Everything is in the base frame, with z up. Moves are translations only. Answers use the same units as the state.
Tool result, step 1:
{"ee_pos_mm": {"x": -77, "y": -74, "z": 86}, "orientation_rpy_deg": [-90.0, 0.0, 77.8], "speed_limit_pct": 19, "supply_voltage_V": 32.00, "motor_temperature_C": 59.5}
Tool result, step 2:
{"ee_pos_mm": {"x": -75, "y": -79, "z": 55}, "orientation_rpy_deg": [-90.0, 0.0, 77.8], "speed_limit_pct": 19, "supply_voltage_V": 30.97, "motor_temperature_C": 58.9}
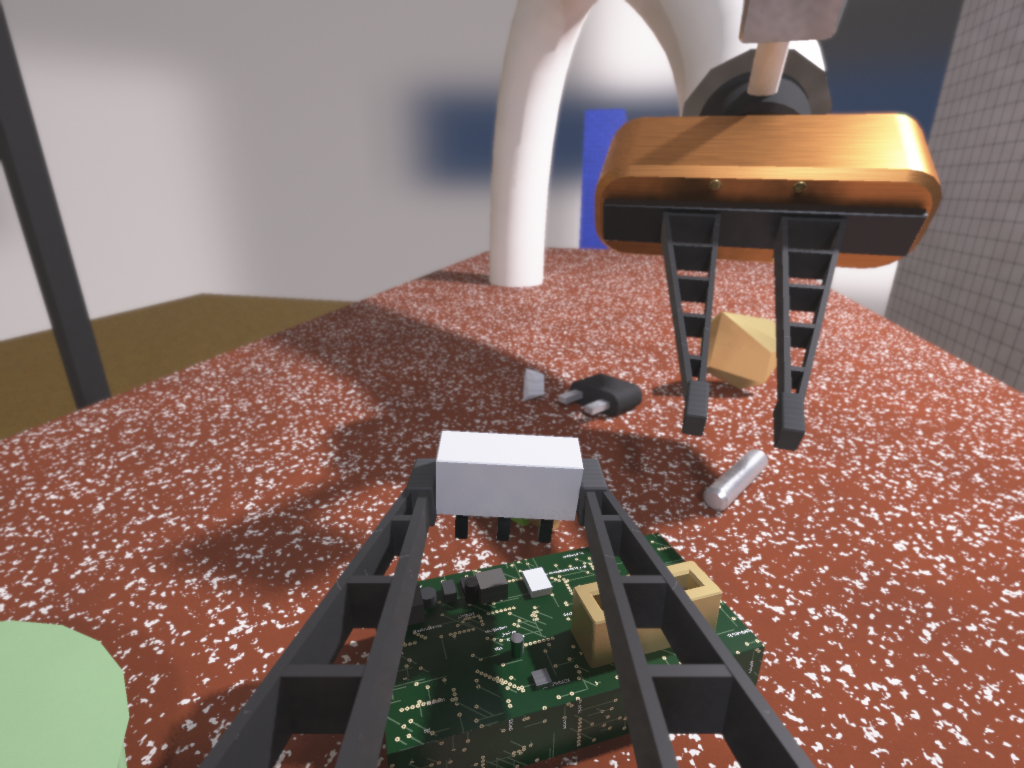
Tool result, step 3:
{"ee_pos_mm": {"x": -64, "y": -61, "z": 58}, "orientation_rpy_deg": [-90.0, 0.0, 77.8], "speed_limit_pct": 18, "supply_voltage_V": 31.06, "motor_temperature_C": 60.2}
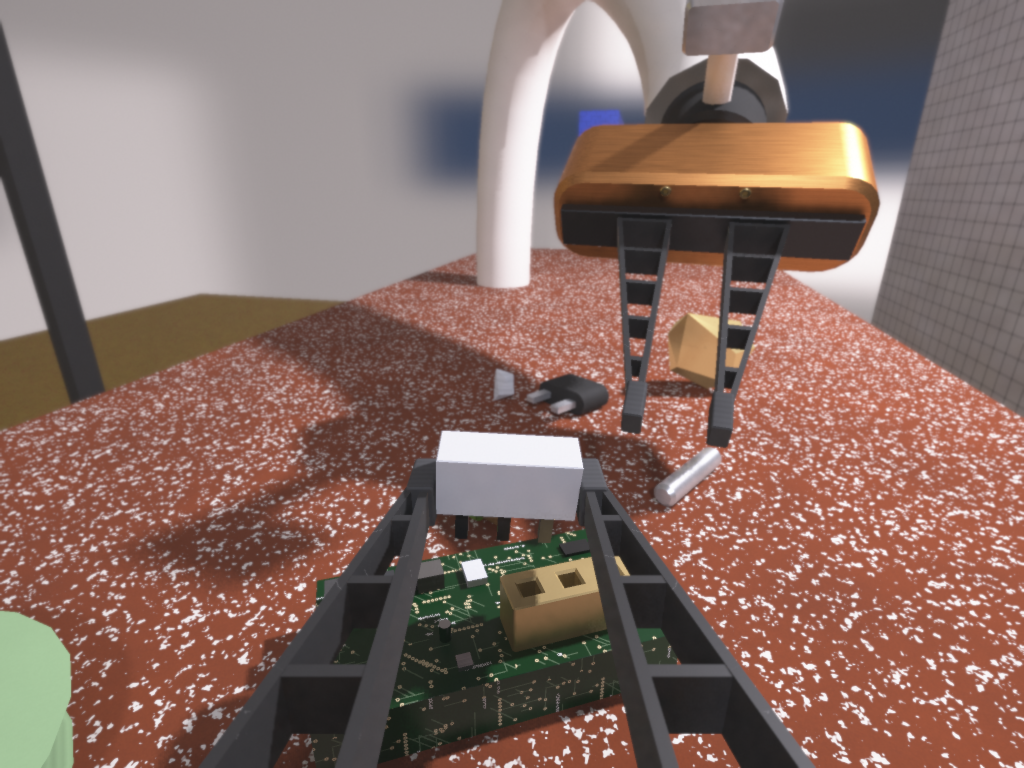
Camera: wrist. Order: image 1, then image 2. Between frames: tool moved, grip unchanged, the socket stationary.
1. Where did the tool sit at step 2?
{"x": -75, "y": -79, "z": 55}
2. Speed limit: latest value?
18%
